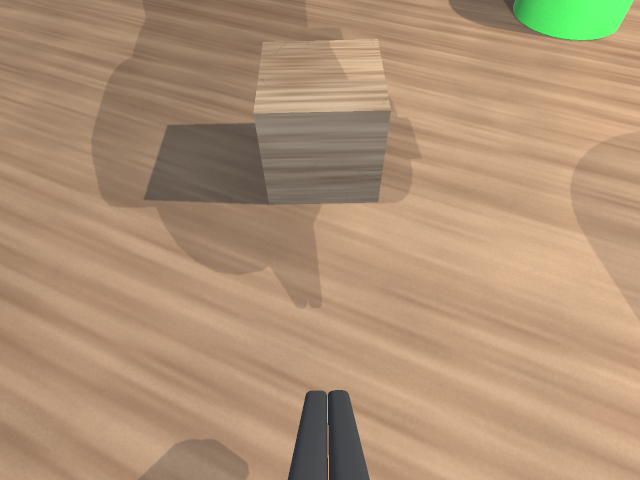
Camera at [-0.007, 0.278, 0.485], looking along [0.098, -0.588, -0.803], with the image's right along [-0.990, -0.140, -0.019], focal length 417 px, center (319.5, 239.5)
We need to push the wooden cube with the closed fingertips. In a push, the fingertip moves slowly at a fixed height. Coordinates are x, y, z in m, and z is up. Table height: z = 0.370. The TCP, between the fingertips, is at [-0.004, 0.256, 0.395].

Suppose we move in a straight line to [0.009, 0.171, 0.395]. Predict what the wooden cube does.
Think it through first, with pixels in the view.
The push goes from [327, 412] to [322, 137].
In the view, it goes mostly up.
The center of mass is at [322, 124]. Projected to the push's height, it's at [321, 112].
The push's line passes through the center of mass.
Pushing up, through the center of mass, slides it with almost no turn.
Answer: It slides along with almost no turn.
